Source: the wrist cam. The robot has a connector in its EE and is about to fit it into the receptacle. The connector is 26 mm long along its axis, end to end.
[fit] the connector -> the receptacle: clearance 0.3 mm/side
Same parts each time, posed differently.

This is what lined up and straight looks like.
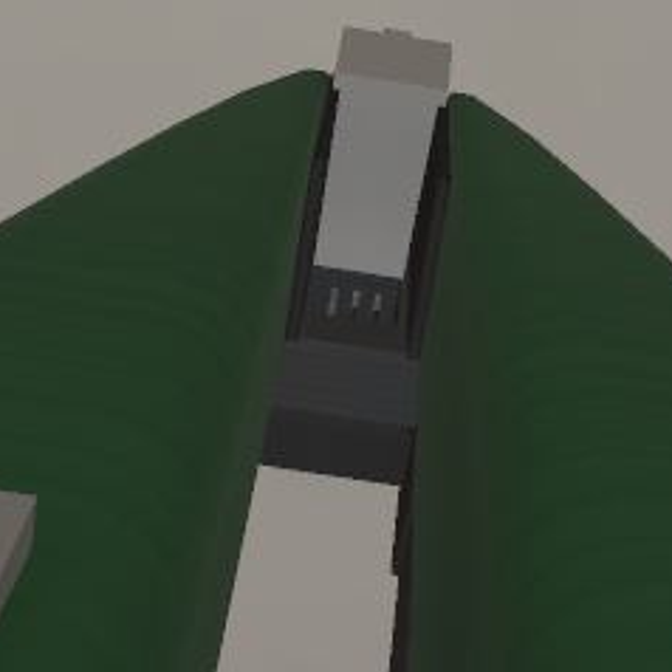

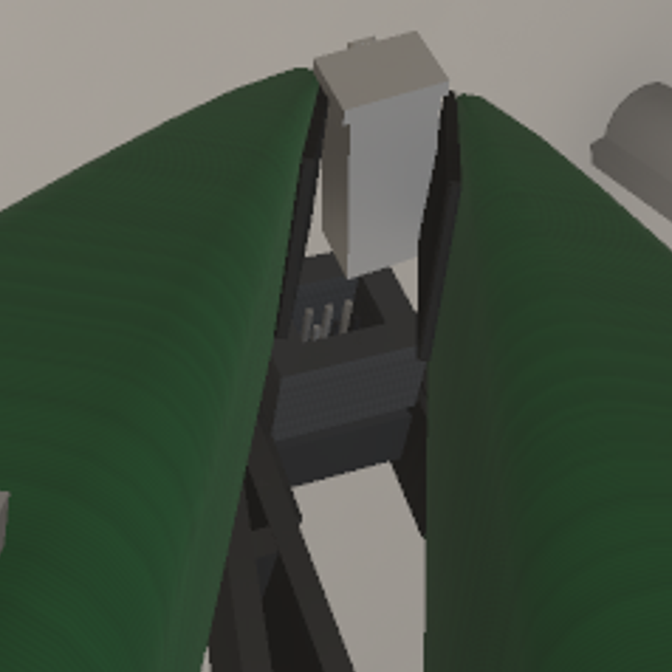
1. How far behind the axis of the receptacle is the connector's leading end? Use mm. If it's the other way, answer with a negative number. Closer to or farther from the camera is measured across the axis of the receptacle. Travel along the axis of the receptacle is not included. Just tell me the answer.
-0.4

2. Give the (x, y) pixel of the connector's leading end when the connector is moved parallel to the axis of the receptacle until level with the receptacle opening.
[359, 314]

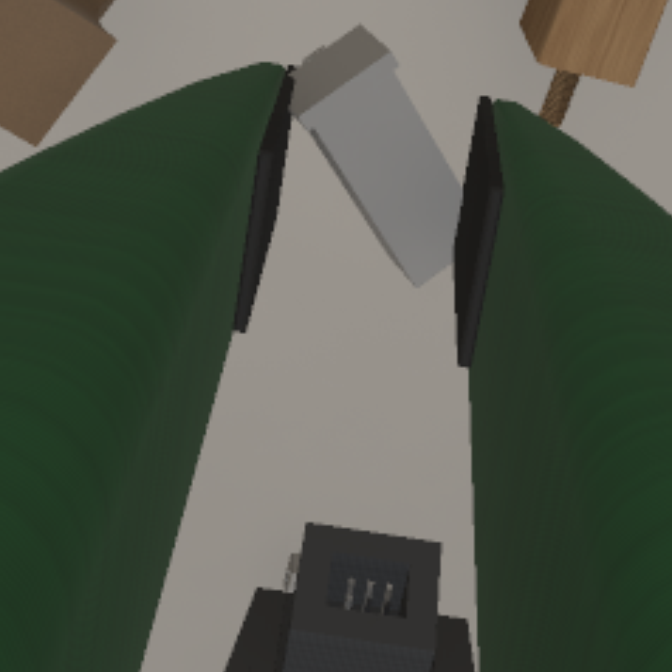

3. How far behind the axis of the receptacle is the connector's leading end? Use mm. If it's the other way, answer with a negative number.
+3.4

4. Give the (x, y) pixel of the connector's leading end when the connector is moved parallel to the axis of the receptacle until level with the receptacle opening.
[371, 562]

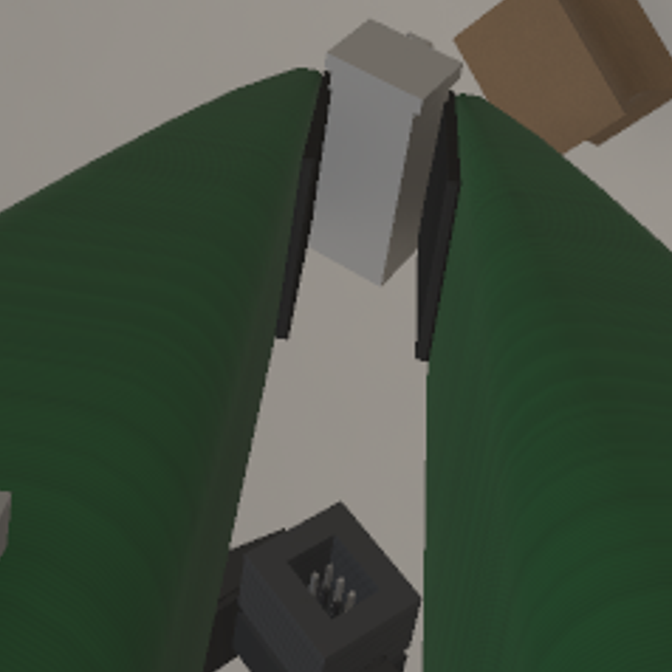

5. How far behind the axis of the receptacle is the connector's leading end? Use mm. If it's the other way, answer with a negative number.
-1.4

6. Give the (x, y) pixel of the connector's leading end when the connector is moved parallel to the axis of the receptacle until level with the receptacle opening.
[303, 579]

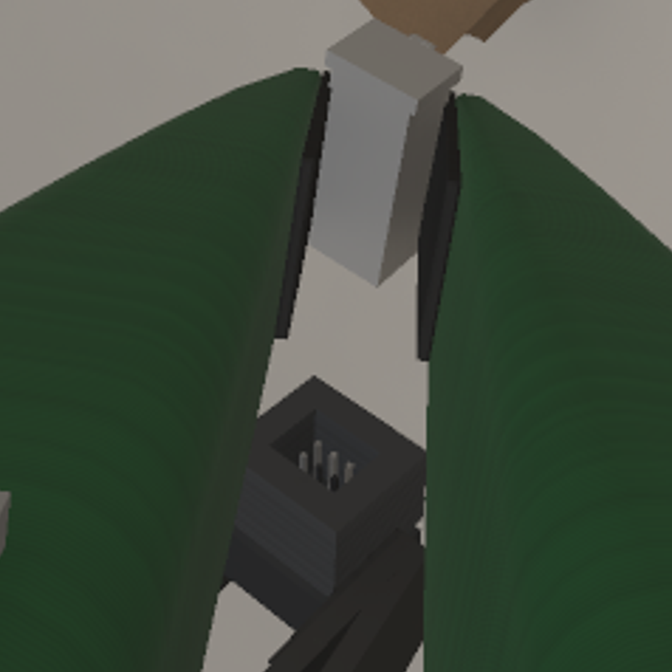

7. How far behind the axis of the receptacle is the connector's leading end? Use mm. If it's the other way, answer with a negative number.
+3.9

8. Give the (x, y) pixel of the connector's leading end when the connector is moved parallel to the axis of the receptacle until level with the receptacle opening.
[351, 425]
